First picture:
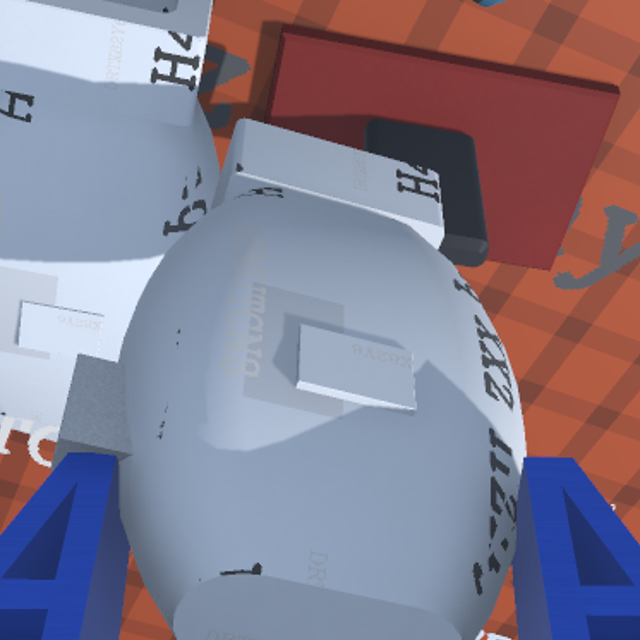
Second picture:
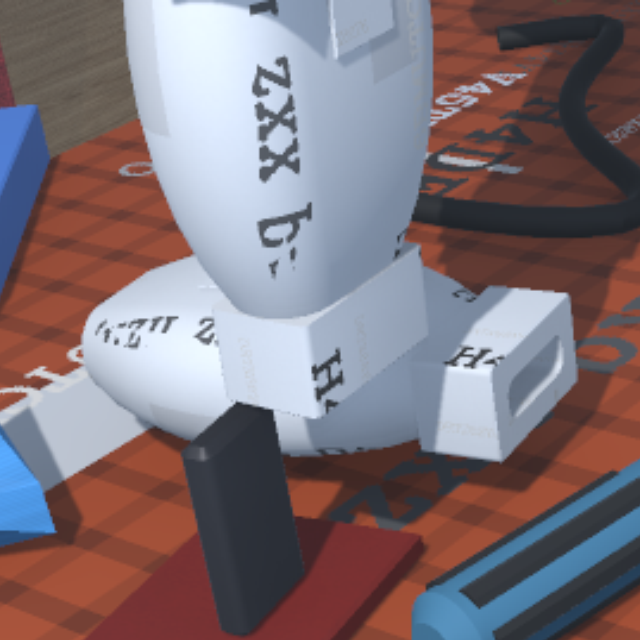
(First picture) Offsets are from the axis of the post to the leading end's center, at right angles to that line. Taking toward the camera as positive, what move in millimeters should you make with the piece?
-11 mm

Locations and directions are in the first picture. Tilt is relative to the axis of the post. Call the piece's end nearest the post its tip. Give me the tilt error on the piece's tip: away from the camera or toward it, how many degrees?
Away from the camera, 2°

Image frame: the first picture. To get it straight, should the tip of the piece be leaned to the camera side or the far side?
Lean it 2° to the camera side.

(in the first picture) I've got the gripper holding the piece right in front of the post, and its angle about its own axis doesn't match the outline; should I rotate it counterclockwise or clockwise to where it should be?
Rotate it 6° counterclockwise.

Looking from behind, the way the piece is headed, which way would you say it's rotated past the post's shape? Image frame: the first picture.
Clockwise.

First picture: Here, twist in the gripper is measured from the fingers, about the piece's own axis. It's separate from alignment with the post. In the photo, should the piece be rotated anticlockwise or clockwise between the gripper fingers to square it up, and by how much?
It should be rotated 17° anticlockwise between the fingers.

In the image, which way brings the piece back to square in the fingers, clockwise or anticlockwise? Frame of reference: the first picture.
anticlockwise

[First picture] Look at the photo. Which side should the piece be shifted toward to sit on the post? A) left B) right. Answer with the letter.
B
